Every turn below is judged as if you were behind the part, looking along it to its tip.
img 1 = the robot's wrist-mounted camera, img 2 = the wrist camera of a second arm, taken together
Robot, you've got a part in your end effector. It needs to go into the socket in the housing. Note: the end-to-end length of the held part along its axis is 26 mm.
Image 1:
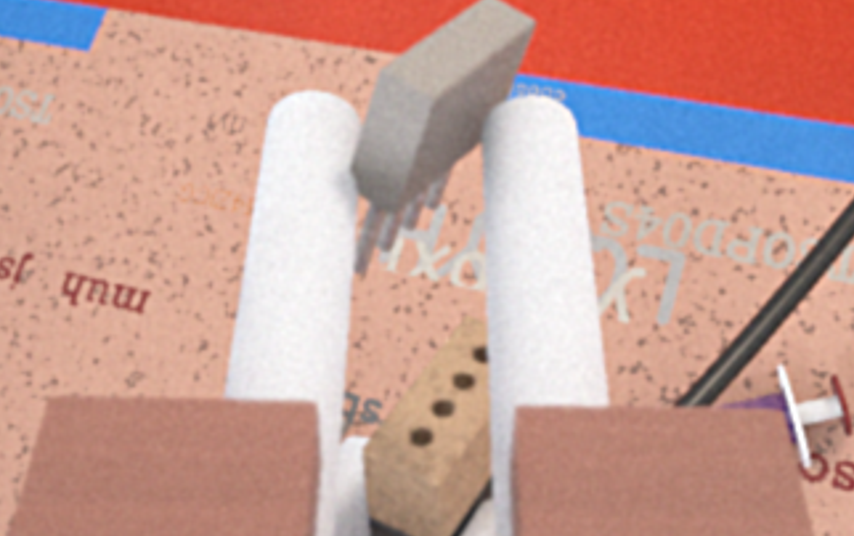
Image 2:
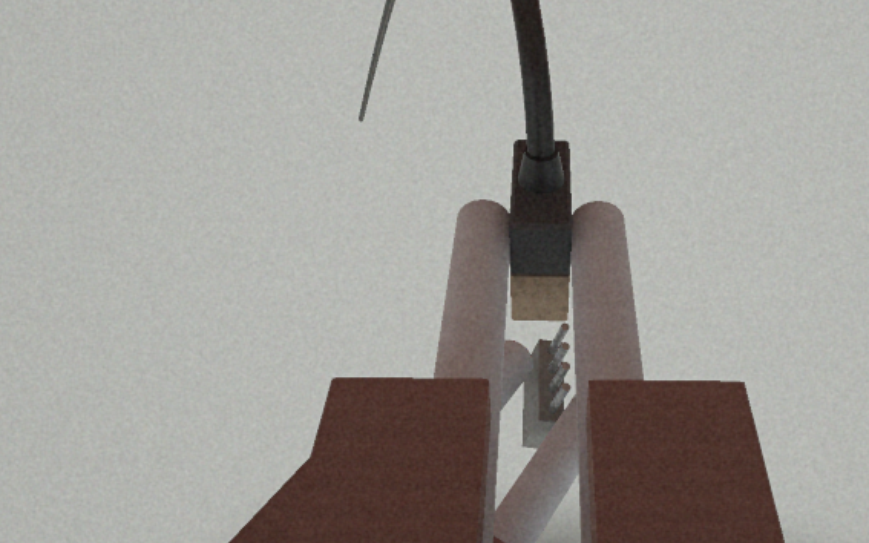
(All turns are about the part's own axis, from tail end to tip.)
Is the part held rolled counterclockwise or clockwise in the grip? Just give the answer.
clockwise

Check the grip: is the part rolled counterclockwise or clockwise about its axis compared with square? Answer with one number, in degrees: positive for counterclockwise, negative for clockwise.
-31
